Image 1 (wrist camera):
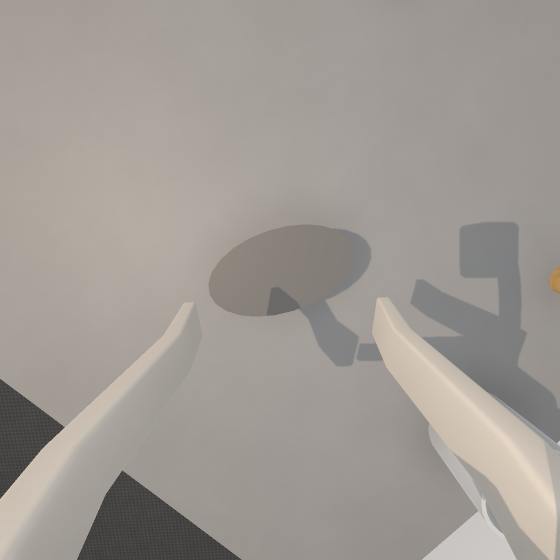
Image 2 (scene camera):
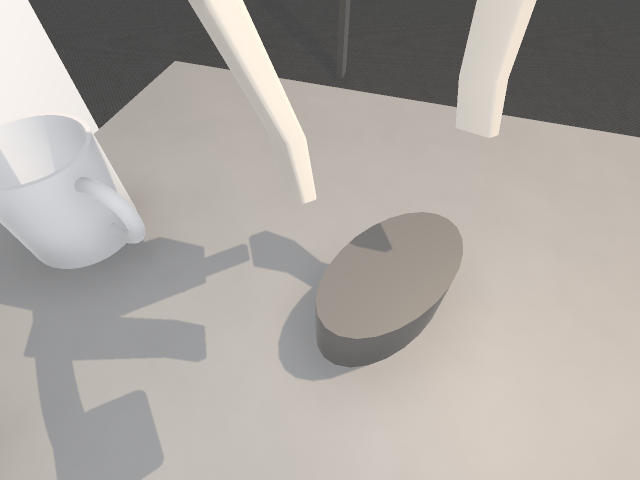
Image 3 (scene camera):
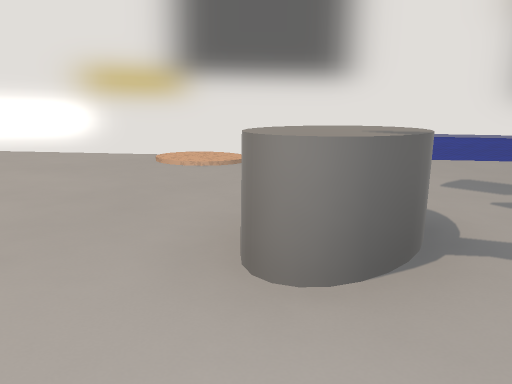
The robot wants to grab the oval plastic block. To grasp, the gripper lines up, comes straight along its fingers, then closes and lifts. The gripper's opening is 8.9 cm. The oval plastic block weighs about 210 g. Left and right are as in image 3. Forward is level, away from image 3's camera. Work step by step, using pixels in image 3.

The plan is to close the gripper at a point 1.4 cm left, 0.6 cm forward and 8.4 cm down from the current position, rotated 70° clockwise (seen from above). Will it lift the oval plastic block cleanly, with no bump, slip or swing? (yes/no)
Open fingertips: [241, 154] and [470, 171]
Their height above the table: 3.1 cm
Way in: clear.
The fingers overlap it by 1.7 cm from their tips.
Width at the pads: 6.1 cm
Once gripped, the pads press on it head-on.
Weight: about 210 g
Center of mass: [342, 184]
The pads can hold that.
Answer: yes
